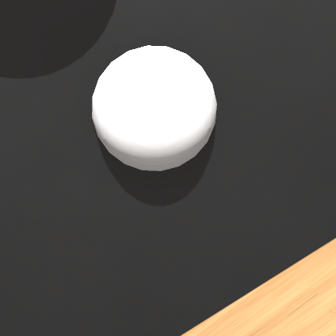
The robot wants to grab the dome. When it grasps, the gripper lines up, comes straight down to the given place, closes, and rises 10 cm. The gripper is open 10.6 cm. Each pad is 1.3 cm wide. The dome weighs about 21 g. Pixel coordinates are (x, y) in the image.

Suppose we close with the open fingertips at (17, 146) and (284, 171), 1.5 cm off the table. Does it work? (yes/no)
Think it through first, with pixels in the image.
Way in: clear.
The fingers overlap it by 0.8 cm from their tips.
They meet a corner or a slope.
That's too steep for friction to hold.
Answer: no
